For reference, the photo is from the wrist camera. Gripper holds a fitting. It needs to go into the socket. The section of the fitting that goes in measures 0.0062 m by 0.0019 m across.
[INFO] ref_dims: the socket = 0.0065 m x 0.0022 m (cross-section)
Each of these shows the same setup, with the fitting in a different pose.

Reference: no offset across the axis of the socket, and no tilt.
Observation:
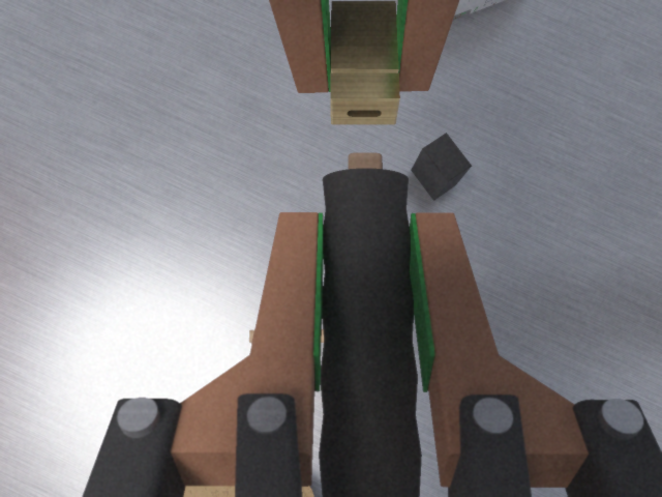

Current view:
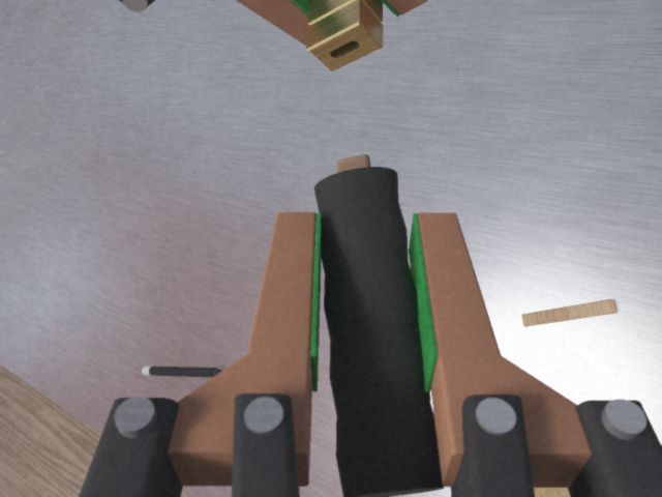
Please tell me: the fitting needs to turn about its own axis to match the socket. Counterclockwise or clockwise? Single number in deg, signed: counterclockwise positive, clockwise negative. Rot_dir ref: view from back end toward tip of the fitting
+24

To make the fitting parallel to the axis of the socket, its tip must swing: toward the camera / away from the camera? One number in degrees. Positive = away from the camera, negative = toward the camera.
-4

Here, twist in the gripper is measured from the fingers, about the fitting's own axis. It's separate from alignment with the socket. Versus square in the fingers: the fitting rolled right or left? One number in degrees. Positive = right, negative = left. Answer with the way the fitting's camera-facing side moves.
-13

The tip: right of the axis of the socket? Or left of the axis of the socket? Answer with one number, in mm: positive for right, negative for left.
+1.9

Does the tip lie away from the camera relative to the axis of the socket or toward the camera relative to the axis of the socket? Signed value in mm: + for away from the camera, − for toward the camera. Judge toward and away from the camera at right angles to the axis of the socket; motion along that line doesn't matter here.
+2.7

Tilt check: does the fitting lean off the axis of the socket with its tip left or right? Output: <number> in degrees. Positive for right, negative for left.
-6

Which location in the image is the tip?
[352, 159]

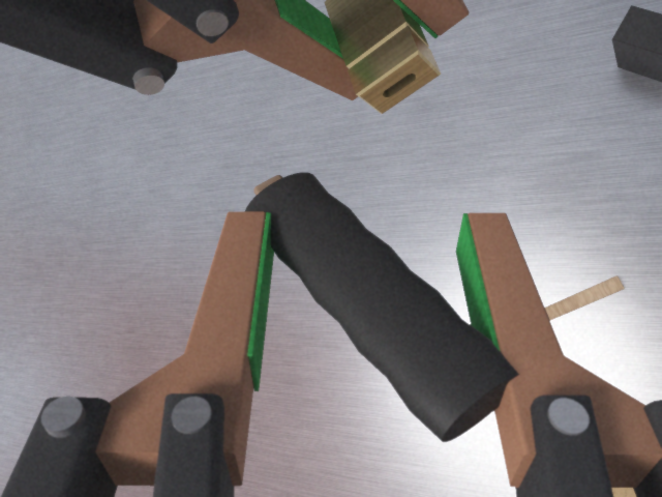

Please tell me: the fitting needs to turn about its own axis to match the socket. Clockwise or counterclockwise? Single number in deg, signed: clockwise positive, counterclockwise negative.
-36

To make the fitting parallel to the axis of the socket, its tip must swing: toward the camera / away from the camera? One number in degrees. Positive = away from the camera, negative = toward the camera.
-13

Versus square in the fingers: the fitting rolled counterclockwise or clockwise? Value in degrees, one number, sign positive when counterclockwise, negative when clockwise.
+9

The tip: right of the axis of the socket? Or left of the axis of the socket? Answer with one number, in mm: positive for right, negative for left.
-27.4

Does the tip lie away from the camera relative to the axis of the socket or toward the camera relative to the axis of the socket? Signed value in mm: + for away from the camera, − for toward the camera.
+11.9

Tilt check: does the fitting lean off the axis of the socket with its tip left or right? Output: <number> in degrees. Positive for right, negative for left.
-23

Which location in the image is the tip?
[267, 184]
